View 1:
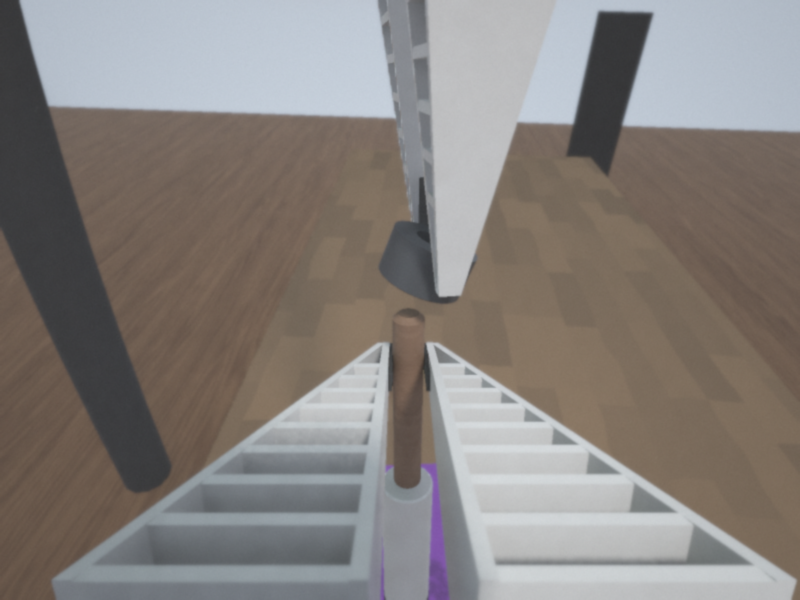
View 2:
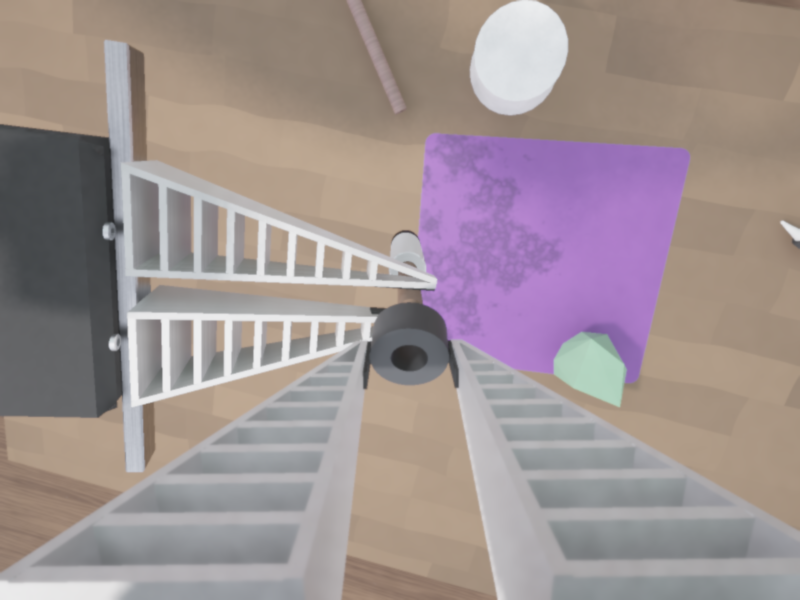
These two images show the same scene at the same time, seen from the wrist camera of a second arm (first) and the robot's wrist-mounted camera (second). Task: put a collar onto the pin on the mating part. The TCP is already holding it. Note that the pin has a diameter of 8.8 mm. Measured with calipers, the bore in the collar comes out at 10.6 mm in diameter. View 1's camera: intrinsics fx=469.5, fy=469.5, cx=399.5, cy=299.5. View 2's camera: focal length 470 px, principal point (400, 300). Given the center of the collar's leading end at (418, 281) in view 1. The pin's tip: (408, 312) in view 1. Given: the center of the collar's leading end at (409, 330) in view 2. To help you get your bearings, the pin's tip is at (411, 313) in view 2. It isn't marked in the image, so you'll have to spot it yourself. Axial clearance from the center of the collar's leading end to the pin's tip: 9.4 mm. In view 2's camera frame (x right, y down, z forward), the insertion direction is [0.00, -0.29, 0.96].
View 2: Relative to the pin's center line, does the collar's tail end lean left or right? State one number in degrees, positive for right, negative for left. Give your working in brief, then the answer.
Leading end at (409, 330)
10 mm back along its center line: (409, 353)
If it were straight, that would be at (410, 343)
The difference has a component of 2.0 px left
At about 3.52 px/mm, that's 2.0 / 3.52 = 0.6 mm
Its tail end leans asin(0.6 / 10) = 3° that way, so its leading end points right
Answer: -3
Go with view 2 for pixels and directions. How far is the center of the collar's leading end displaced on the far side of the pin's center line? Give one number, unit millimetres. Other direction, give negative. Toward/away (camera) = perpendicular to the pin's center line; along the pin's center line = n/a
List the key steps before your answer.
View 2: leading end at (409, 330), pin at (411, 313)
View 1: leading end at (418, 281), pin at (408, 312)
Let g be the gap along the axis, d the offset away from view 2's camera, and s the offset to the right in view 2
s ≈ -0.8 mm
In view 2 it looks 5.2 mm out along the axis: 0.31 g + 0.95 d + 0.01 s = 5.2
In view 1 it looks 8.2 mm out along the axis: 0.89 g + 0.1 d + 0.45 s = 8.2
Solving: g = 9.3 mm, d = 2.4 mm
Answer: 2.4
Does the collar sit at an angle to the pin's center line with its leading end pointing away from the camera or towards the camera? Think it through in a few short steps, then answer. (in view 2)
If it were straight, the collar would be seen about 20° from end-on
It's seen about 41° from end-on
Its tail end leans 41 - 20 = 21° away from the camera, so its leading end points towards the camera
Answer: towards
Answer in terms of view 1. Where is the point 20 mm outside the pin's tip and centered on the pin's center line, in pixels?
(409, 242)
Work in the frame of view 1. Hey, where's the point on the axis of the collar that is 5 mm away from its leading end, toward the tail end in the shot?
(425, 264)
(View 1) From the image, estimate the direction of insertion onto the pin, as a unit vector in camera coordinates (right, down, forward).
[0.00, 0.90, 0.43]
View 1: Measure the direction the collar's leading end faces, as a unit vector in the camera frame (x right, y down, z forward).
[-0.36, 0.85, 0.39]
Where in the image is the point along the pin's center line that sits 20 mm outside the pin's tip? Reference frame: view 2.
(412, 335)
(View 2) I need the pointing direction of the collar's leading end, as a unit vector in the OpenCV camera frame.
[0.03, -0.61, 0.79]
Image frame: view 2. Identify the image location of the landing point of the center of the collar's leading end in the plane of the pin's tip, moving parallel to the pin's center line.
(409, 320)
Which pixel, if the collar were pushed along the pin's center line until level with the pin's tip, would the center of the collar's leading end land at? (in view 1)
(417, 313)
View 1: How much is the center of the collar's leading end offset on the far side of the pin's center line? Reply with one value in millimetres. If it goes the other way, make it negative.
-0.2
